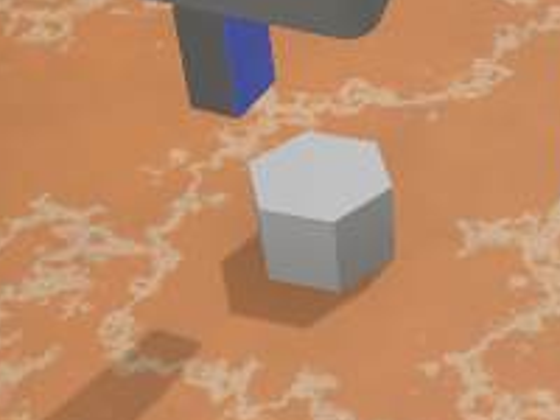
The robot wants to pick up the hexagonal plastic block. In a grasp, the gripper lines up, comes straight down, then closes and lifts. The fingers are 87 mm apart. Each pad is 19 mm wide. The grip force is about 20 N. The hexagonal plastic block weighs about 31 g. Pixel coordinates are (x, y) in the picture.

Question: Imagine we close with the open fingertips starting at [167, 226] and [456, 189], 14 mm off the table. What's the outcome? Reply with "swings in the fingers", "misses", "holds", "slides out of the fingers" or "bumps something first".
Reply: holds
